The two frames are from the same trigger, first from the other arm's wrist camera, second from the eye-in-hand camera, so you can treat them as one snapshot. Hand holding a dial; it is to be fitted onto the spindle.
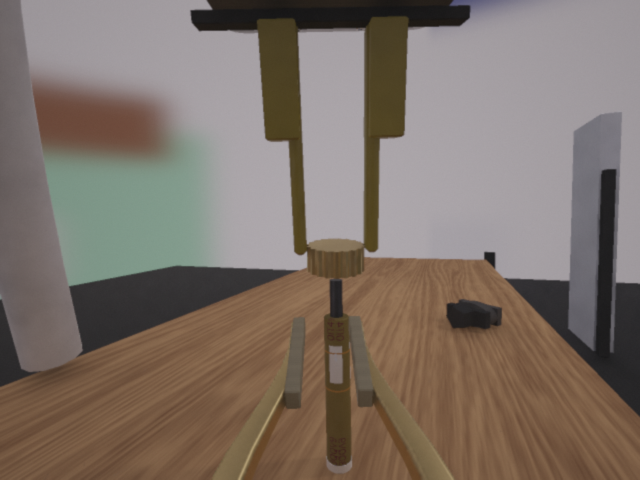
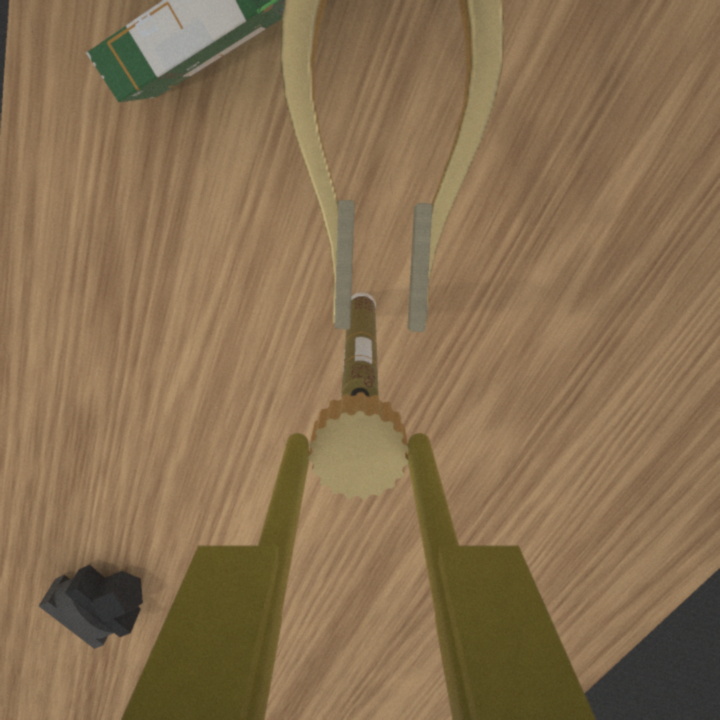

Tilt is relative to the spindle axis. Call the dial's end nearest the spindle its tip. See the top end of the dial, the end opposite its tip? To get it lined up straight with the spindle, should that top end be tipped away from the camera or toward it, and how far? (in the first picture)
Away from the camera, 9 degrees.
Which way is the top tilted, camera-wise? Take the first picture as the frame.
Toward the camera.
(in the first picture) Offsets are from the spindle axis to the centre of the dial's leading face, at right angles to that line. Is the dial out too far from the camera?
No
